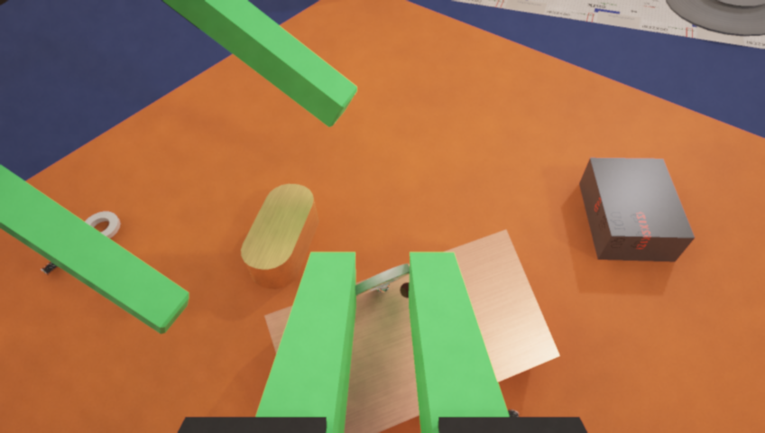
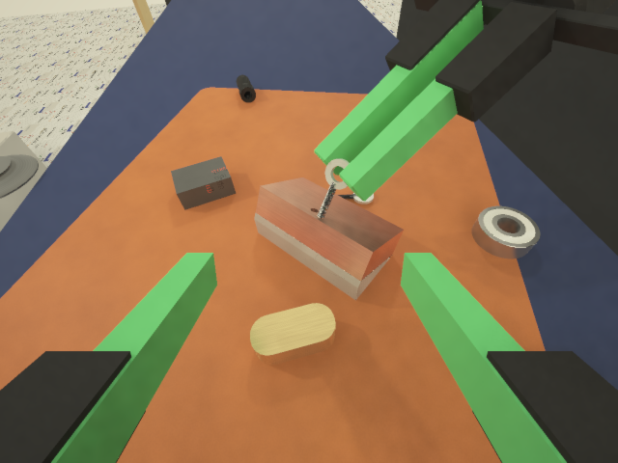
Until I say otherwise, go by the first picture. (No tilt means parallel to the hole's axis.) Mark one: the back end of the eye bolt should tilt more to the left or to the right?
right

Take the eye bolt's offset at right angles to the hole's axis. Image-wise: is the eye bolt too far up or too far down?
Too far up

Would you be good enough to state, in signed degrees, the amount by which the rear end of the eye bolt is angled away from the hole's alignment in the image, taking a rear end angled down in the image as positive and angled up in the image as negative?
+2°

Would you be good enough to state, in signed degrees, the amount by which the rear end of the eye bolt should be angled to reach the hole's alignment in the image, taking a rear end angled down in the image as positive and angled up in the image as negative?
-2°

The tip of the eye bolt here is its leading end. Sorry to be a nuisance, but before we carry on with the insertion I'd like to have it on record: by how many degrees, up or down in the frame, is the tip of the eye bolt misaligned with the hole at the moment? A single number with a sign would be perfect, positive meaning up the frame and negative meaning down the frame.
+2°

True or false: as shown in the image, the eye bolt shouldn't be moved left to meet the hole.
True

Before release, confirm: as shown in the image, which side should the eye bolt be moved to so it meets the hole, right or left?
Right

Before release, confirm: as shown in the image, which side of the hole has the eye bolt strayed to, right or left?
Left
